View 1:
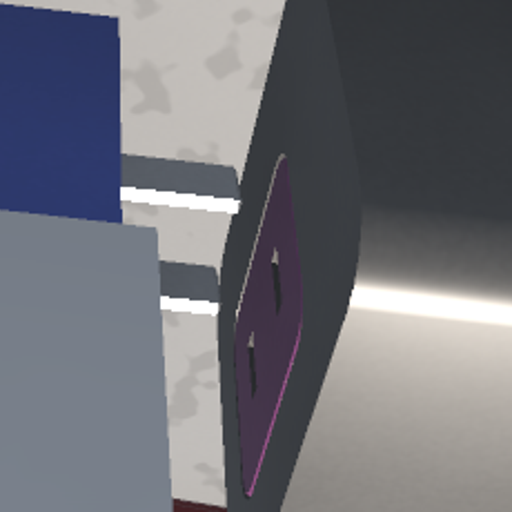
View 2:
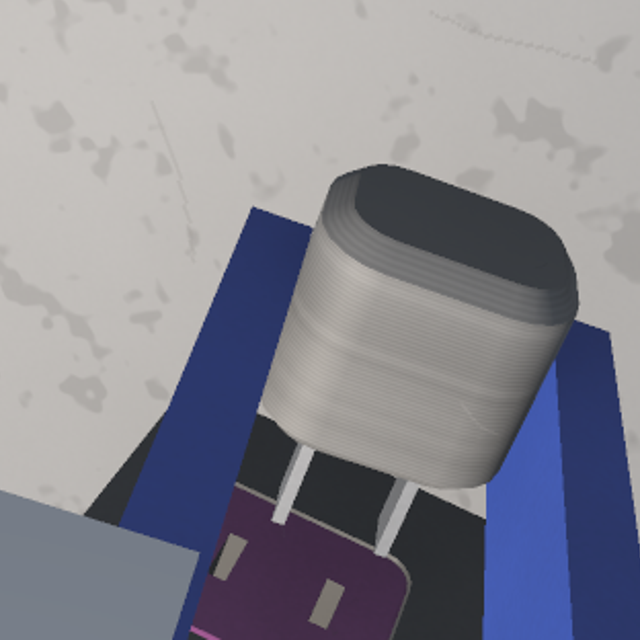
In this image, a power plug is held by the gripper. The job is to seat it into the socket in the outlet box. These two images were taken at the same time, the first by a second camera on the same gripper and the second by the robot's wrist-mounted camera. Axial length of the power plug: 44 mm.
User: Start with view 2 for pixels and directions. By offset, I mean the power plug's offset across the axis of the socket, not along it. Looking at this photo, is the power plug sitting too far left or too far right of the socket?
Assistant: It's sitting too far right.
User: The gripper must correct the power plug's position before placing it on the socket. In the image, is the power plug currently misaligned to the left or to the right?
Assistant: To the right
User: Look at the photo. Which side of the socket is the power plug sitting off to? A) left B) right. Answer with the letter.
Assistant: B
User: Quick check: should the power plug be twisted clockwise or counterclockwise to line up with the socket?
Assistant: clockwise
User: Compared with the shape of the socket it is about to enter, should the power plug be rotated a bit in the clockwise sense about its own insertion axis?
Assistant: Yes
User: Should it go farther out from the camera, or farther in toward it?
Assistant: Farther in toward the camera, 8.0 mm.
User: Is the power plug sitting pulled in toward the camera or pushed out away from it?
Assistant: Pushed out away from the camera, 8.0 mm.
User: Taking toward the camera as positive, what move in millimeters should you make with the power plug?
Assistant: 8.0 mm
